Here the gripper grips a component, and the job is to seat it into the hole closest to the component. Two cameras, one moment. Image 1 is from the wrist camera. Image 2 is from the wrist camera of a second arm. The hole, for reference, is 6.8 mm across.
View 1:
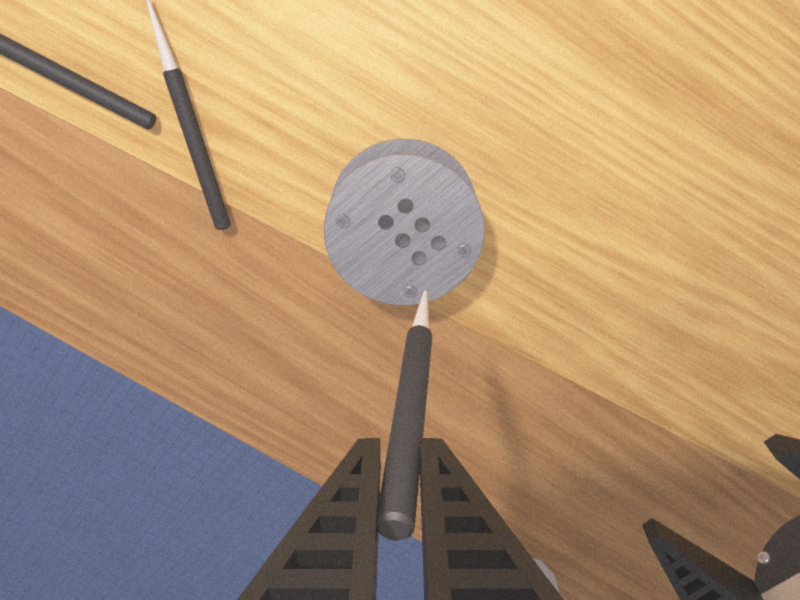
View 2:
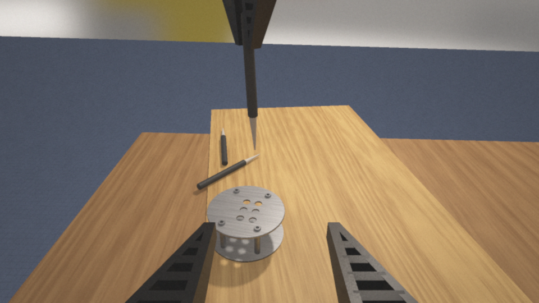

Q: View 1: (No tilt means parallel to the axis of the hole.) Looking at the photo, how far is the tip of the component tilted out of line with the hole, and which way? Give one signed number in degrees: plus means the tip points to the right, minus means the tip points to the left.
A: 5.5°

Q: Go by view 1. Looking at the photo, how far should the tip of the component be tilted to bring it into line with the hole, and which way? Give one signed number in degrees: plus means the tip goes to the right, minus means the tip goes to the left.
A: -5.5°

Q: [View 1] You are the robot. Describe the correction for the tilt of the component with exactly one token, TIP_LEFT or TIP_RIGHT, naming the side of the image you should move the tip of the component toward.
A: TIP_LEFT

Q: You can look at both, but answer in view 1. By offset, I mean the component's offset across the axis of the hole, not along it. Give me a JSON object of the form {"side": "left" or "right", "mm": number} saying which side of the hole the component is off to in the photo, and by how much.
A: {"side": "left", "mm": 1.1}

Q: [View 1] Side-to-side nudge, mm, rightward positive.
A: 1.1 mm

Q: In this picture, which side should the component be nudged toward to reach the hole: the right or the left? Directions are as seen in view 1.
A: It should be nudged toward the right.
